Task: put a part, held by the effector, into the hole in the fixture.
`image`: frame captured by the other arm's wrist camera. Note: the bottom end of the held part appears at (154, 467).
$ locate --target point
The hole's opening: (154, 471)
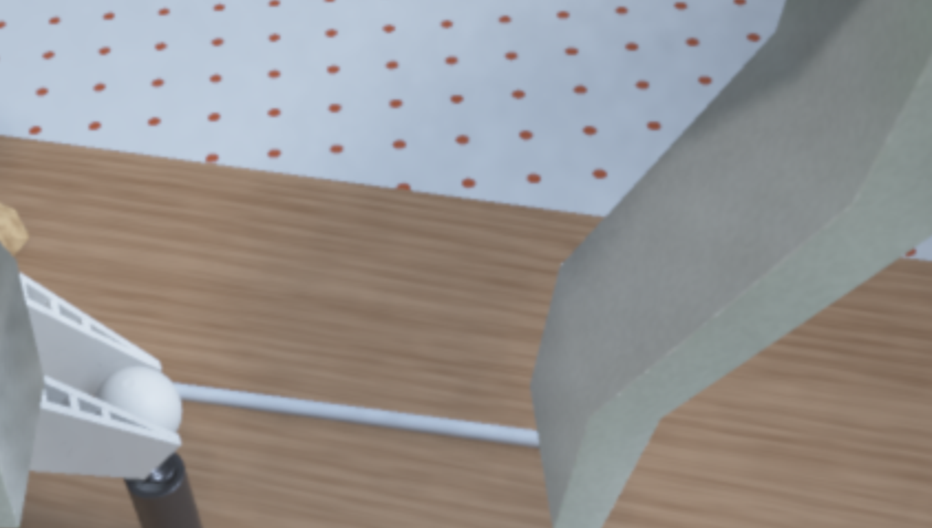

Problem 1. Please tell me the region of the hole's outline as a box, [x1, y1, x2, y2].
[130, 451, 177, 491]

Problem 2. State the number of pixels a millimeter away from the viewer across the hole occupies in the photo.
3.0

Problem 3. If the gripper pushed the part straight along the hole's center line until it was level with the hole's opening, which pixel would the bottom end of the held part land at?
(155, 469)
